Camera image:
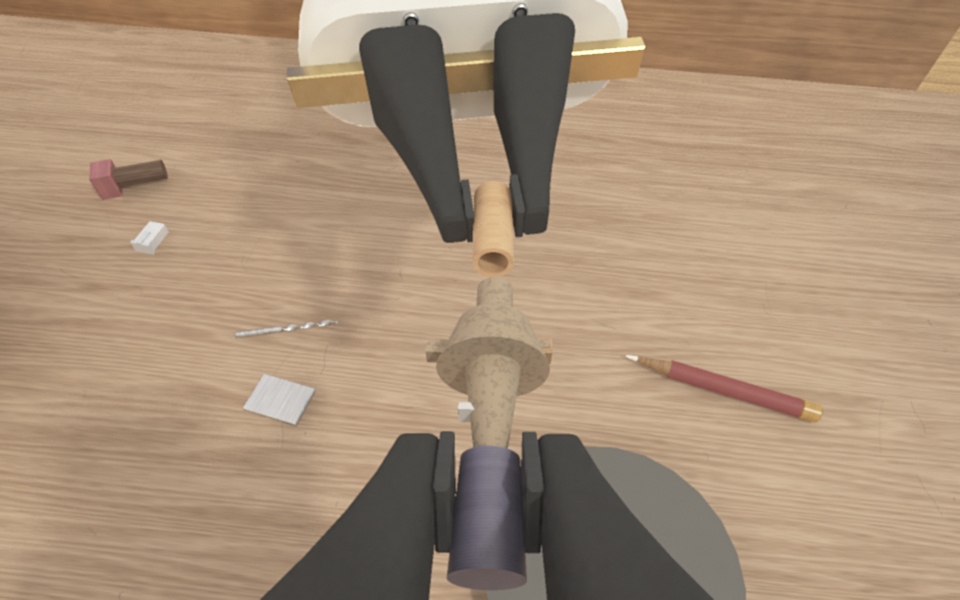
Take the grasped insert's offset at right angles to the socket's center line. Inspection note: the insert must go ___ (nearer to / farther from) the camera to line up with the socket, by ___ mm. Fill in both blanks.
Farther from, 23 mm
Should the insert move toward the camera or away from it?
away
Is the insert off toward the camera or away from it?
toward
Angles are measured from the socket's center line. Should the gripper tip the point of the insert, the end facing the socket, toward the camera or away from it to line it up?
Away from it
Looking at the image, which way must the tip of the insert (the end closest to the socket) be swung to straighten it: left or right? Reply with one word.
left
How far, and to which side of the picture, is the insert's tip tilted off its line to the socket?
2° to the right
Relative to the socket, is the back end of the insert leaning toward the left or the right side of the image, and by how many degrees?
Toward the left side, 2 degrees
